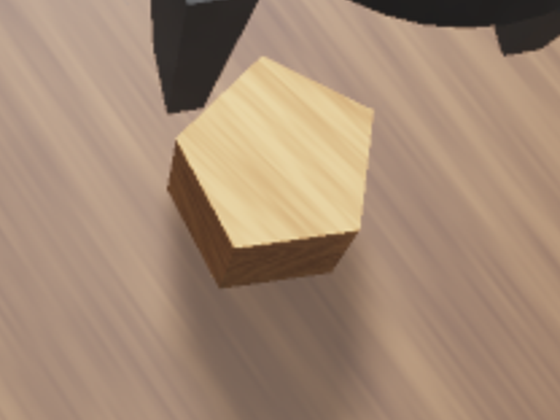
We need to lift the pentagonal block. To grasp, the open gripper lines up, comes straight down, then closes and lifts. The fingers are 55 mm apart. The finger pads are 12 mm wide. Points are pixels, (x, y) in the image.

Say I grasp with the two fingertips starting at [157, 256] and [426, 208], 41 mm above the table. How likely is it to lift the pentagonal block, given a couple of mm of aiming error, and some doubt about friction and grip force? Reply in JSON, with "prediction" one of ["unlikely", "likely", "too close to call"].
{"prediction": "too close to call"}
